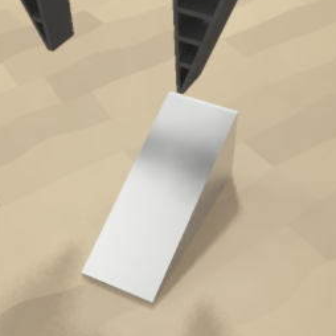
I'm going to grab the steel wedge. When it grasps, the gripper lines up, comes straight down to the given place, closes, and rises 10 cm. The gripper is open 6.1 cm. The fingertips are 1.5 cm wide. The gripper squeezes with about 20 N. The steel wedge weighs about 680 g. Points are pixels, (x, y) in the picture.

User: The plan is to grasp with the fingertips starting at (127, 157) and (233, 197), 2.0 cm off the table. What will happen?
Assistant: It's held firmly, and lifts cleanly.
